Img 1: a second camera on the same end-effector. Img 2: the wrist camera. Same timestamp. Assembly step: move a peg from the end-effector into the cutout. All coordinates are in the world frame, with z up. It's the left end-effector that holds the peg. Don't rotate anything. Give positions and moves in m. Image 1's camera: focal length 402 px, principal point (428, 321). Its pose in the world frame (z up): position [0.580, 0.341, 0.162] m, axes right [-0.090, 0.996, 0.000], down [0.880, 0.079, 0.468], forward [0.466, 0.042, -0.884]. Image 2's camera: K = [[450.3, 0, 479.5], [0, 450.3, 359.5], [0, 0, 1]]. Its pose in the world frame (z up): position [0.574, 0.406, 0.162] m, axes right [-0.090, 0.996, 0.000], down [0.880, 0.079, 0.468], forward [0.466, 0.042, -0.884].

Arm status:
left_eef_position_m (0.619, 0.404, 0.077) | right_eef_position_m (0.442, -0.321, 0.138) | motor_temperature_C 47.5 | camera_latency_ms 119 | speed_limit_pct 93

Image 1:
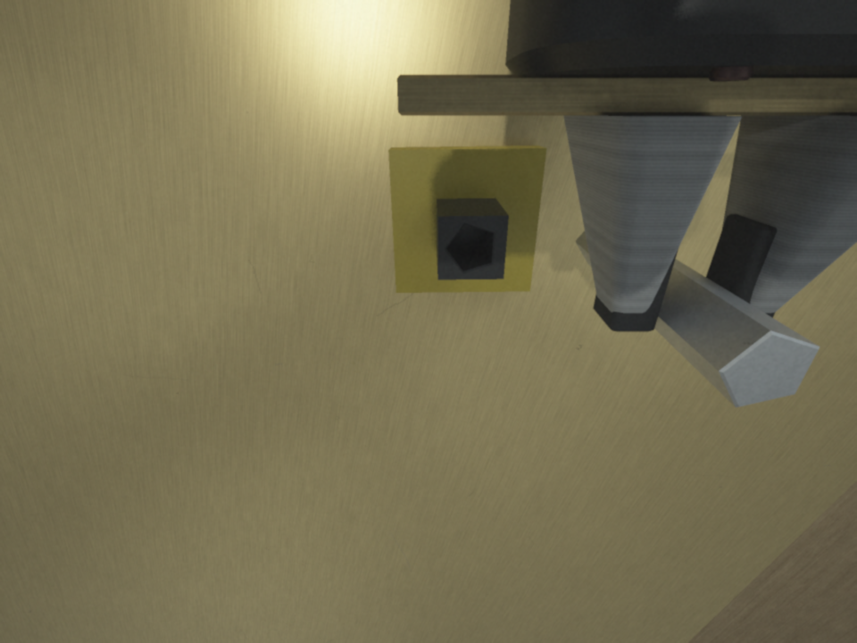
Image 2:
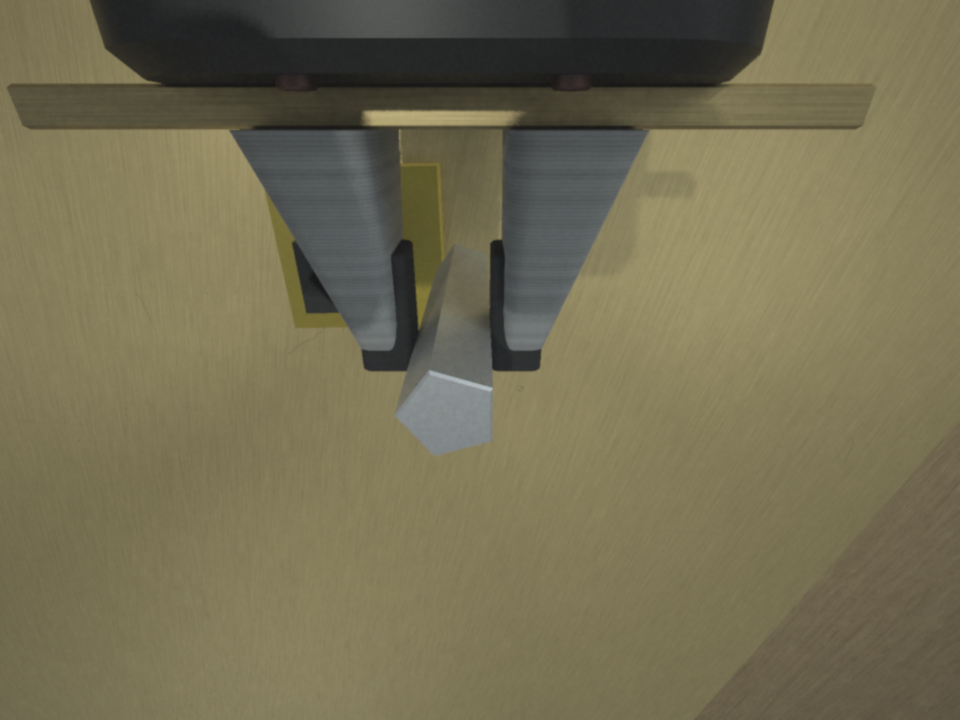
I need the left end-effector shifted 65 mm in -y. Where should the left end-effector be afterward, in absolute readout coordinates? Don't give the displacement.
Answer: (0.619, 0.339, 0.077)

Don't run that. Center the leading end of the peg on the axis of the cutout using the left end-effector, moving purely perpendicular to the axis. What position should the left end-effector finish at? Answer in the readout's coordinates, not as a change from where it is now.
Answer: (0.629, 0.362, 0.077)
